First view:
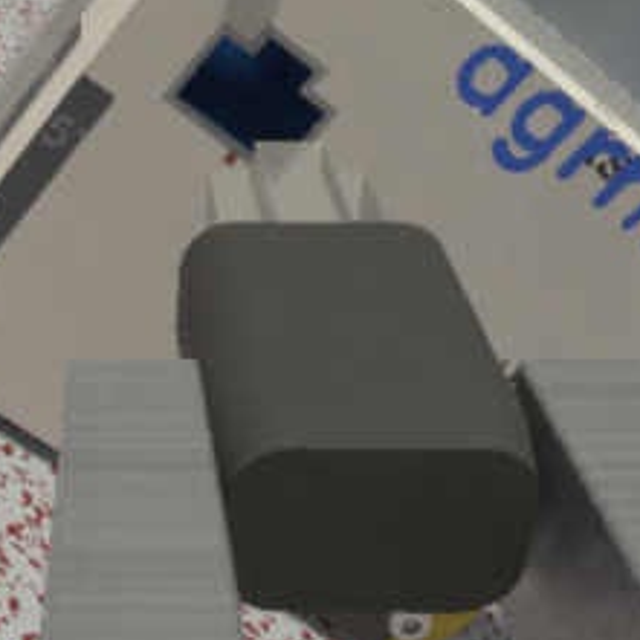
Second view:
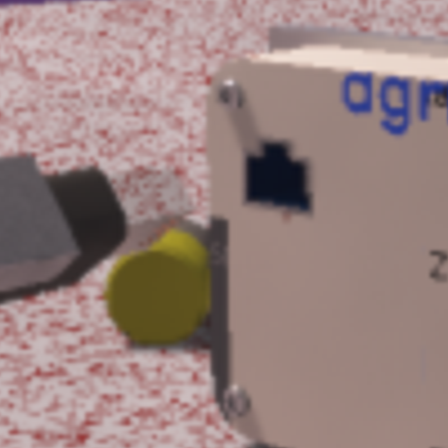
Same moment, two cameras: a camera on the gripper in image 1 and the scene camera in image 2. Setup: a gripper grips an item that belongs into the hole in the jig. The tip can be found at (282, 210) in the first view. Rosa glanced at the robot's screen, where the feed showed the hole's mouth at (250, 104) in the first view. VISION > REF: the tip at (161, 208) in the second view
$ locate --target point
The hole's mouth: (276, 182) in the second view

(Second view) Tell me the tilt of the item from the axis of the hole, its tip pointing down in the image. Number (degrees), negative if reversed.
0

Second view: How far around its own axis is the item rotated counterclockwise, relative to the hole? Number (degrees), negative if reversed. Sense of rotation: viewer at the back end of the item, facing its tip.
36

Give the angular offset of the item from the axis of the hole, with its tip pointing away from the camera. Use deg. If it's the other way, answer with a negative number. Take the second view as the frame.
0
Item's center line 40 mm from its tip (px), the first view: (369, 503)
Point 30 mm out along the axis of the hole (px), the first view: (291, 243)
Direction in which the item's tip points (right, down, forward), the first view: [0.01, -0.55, 0.83]
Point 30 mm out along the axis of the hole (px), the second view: (129, 215)
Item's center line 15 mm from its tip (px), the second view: (82, 226)
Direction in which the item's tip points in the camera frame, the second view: [0.68, -0.10, 0.73]
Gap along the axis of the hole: 2.38 cm
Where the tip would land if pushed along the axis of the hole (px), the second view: (277, 182)
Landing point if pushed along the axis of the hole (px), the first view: (250, 104)

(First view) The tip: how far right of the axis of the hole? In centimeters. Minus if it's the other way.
0.00
